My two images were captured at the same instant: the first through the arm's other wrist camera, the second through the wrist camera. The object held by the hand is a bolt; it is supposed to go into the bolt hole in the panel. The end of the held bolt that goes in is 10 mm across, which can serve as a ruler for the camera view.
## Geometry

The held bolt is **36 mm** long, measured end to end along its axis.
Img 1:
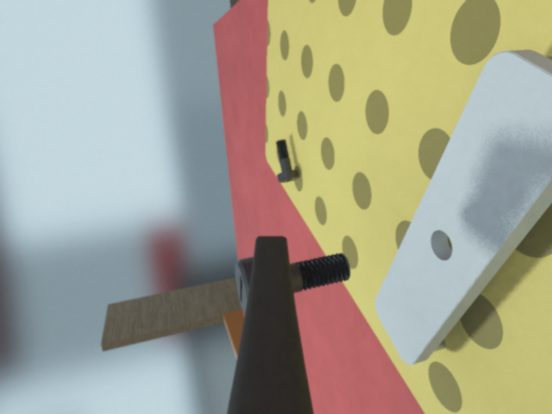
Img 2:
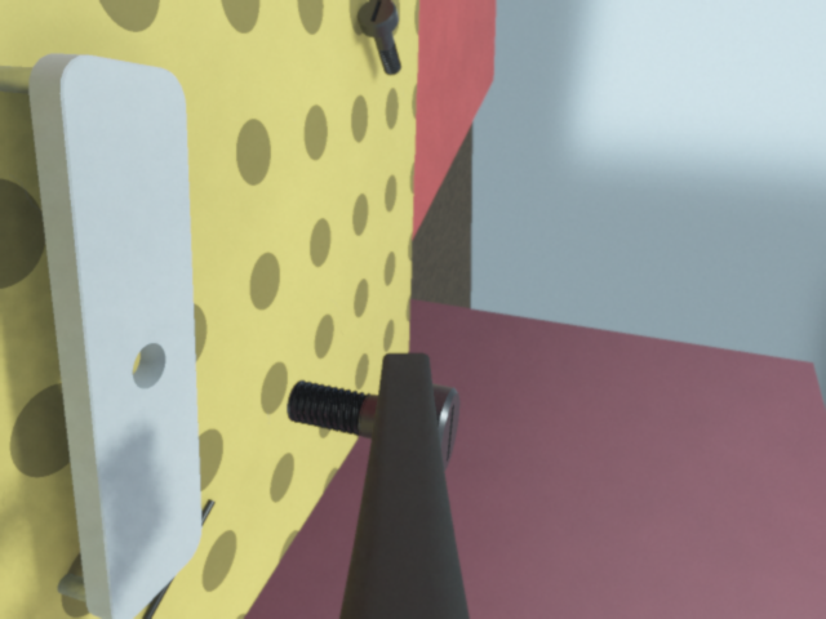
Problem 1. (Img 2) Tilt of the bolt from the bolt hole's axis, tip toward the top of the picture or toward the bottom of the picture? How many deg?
0°

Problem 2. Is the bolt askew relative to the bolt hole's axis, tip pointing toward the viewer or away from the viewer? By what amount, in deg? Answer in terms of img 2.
0°

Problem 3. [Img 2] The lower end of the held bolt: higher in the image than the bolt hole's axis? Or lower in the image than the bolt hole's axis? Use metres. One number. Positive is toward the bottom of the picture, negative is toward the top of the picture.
0.0007
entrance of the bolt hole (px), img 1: (441, 245)
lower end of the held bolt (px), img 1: (344, 266)
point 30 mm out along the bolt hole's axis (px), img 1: (369, 260)
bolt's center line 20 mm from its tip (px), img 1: (289, 278)
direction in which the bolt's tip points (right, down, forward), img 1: [0.95, -0.16, 0.27]
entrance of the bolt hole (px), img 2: (149, 365)
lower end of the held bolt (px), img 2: (296, 400)
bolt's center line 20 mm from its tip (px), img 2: (378, 417)
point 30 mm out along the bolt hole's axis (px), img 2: (257, 389)
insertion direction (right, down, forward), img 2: [-0.95, -0.16, 0.26]
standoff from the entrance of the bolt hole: 0.0401 m
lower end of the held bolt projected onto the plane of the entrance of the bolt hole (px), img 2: (148, 368)
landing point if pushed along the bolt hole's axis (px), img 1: (442, 244)

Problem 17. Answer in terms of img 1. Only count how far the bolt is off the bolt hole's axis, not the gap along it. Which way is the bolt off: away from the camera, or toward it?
toward
